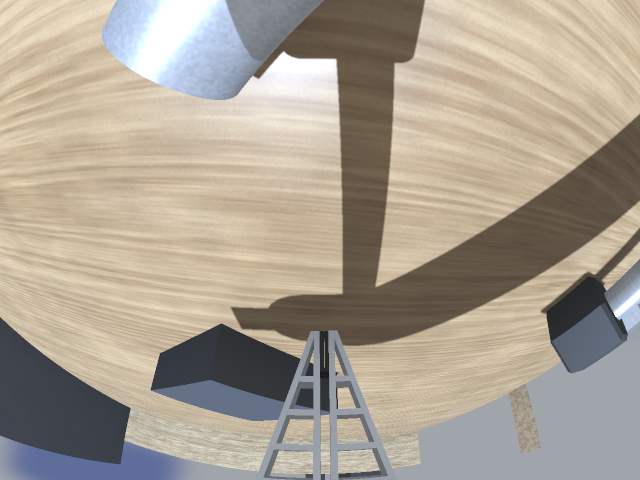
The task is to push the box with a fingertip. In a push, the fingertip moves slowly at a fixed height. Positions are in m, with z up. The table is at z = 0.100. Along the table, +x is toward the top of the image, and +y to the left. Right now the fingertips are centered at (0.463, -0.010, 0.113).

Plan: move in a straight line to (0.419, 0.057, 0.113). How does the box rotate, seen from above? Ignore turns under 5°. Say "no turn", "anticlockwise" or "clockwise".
anticlockwise

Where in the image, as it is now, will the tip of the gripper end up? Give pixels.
(219, 360)

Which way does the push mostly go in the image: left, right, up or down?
left
